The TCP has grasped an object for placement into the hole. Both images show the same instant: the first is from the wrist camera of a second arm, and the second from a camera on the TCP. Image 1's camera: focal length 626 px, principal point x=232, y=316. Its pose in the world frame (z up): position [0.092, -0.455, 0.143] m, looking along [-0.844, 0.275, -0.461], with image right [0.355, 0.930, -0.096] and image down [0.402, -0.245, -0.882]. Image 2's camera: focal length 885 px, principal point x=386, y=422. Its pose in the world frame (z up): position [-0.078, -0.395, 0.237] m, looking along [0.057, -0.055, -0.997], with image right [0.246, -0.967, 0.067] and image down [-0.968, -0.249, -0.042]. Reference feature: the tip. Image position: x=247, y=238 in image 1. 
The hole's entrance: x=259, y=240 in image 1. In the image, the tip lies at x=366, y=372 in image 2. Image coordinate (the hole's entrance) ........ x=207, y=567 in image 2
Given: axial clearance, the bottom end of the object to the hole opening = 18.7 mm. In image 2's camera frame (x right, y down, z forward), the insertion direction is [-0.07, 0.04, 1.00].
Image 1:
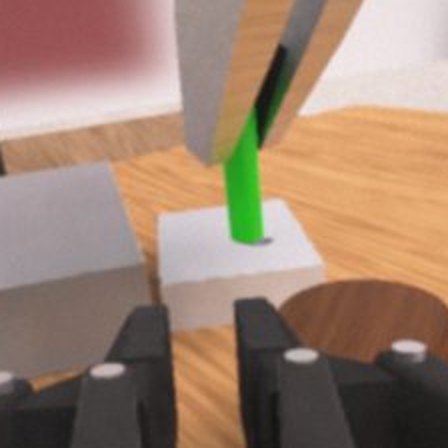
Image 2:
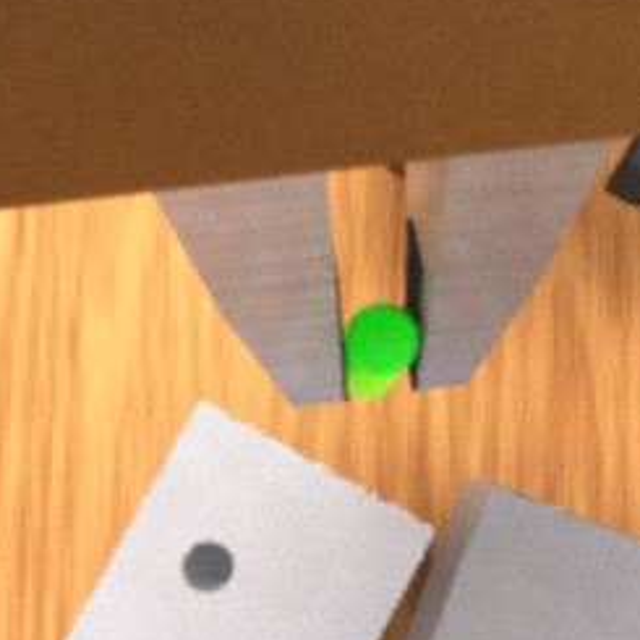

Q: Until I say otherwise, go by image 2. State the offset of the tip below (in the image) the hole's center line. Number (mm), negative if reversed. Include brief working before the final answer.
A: Tip at x=366, y=372, hole at x=207, y=567
Gap along the axis ≈ 18.7 mm
Pushed straight in, it lands at x=362, y=381
Its miss has a component of 185.8 px toward the top of the picture
Scale that way ≈ 5.15 px/mm
Offset = 185.8 / 5.15 = 36.1 mm
Answer: -36.1
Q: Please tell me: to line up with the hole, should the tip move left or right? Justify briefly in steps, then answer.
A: Tip at x=366, y=372, hole at x=207, y=567
Gap along the axis ≈ 18.7 mm
Pushed straight in, it lands at x=362, y=381
Its miss has a component of 153.6 px right
Scale that way ≈ 5.15 px/mm
Offset = 153.6 / 5.15 = 29.8 mm
Answer: left
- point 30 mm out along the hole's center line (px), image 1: x=252, y=156
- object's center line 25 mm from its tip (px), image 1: x=239, y=147
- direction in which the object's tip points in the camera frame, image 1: [0.10, 0.88, 0.46]
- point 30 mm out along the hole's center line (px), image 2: x=182, y=590
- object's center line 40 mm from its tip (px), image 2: x=380, y=342
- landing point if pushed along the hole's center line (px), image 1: x=252, y=298
